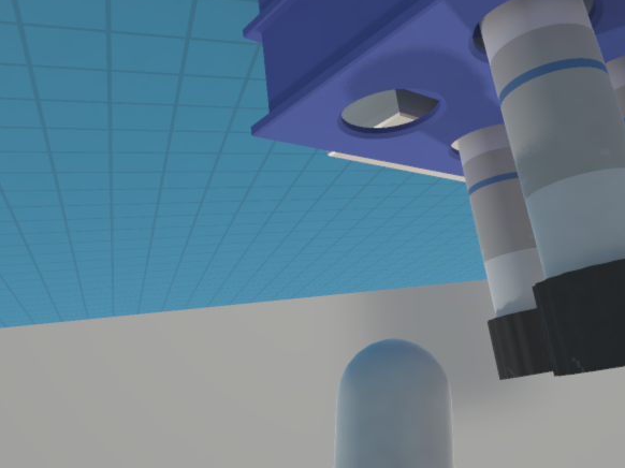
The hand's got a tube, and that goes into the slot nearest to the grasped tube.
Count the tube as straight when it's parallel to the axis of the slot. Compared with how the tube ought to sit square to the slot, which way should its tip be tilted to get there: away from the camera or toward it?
Toward it

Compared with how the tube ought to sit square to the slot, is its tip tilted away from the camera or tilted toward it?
Away from the camera

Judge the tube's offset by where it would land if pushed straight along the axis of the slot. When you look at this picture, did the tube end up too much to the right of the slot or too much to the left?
left

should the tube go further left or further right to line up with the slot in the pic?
further right

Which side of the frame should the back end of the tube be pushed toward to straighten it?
Right

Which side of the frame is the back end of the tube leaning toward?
Left

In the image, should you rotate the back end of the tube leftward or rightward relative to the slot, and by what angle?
Rightward, 9°

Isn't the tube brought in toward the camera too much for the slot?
Yes

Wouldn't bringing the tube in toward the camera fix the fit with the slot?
No

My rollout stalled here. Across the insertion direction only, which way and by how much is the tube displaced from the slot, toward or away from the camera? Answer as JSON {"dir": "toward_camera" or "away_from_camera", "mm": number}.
{"dir": "toward_camera", "mm": 12.3}
